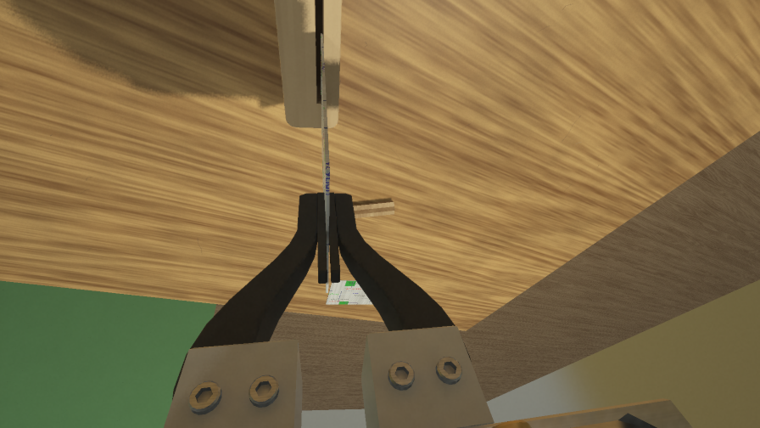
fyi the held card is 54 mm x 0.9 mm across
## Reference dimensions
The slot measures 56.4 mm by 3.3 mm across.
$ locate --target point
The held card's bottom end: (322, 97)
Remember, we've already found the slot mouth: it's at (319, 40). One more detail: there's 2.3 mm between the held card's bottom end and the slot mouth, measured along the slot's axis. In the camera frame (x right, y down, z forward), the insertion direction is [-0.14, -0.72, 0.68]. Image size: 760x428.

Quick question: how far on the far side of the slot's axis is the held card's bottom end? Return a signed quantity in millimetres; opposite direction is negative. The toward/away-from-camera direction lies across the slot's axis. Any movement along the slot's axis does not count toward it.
23.5
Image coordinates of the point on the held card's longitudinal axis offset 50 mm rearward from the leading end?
(324, 164)
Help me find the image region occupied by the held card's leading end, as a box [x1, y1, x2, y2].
[320, 37, 323, 143]
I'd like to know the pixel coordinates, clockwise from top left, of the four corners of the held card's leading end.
(320, 37), (322, 37), (323, 143), (321, 143)
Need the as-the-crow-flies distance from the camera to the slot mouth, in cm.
15.3 cm
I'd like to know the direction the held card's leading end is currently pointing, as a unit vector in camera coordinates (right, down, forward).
[-0.14, -0.73, 0.67]
